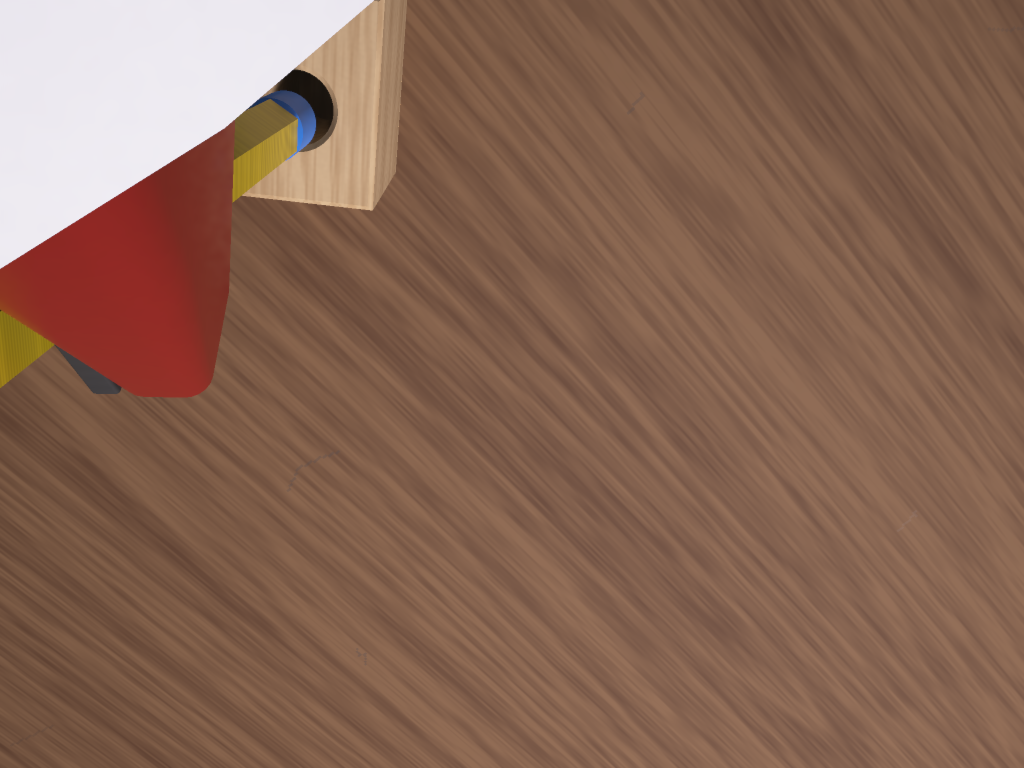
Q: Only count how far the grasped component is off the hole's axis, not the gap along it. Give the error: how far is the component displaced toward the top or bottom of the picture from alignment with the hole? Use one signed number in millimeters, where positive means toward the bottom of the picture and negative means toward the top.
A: +1.1 mm
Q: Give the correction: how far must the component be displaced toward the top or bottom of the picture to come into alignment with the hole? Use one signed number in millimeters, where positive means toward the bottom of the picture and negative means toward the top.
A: -1.1 mm
